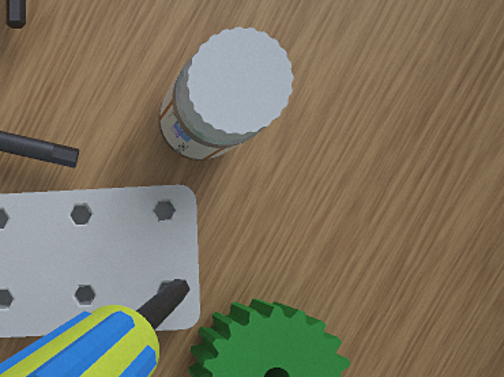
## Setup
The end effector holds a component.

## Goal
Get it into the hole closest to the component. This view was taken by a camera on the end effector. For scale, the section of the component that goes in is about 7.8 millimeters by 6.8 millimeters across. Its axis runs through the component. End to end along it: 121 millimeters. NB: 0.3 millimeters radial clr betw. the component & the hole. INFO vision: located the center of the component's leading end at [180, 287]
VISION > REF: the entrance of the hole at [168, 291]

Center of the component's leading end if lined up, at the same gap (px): [171, 293]
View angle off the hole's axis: 13 deg
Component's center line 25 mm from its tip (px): [163, 303]
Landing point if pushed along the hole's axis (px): [177, 286]
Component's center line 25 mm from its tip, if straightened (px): [196, 296]

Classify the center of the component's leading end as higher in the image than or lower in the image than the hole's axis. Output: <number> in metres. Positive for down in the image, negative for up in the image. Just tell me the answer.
-0.0023

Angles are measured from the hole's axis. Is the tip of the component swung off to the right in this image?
Yes.

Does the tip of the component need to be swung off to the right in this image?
No.

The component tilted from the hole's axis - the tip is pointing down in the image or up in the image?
Up

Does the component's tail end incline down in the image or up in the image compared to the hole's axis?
Down
